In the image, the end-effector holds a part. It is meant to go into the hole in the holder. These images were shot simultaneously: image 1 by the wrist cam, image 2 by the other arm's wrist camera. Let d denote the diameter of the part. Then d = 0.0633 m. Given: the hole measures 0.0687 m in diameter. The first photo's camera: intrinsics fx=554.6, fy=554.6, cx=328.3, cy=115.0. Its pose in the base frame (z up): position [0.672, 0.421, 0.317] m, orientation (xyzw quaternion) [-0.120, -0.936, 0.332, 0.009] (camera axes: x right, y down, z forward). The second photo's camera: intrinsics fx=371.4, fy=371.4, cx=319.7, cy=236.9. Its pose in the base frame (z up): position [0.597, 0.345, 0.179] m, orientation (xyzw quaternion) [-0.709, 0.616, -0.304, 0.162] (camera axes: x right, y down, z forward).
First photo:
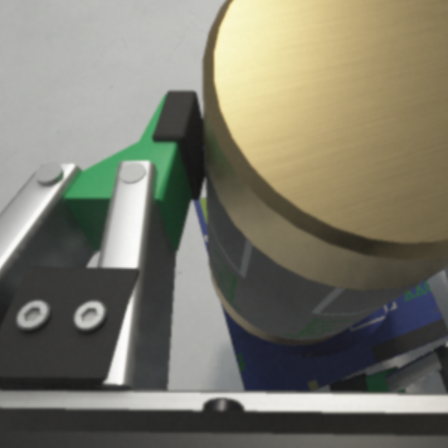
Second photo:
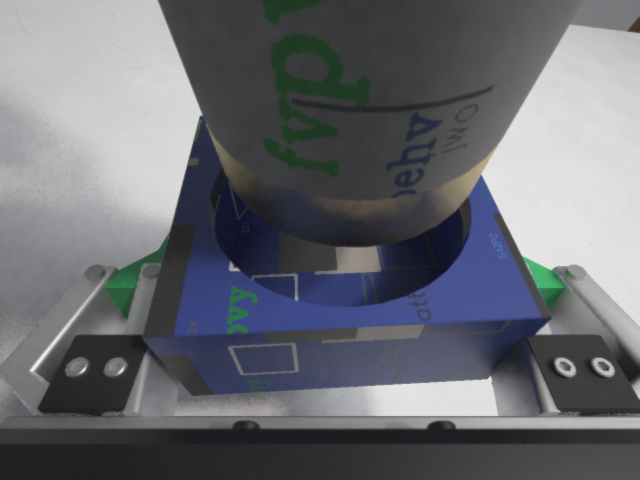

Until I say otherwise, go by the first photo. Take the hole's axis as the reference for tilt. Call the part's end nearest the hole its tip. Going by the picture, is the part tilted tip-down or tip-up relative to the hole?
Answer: tip-down

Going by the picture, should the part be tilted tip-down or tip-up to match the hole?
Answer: tip-up

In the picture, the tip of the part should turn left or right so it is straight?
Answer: right
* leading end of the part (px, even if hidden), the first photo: (295, 254)
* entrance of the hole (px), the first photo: (313, 262)
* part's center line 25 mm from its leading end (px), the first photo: (305, 235)
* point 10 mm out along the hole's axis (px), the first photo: (312, 256)
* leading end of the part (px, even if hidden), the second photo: (349, 137)
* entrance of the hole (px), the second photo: (339, 192)
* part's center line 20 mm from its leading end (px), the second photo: (354, 67)
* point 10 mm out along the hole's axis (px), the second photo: (341, 162)
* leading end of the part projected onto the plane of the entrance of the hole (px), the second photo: (346, 177)
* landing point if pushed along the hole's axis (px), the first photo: (297, 261)
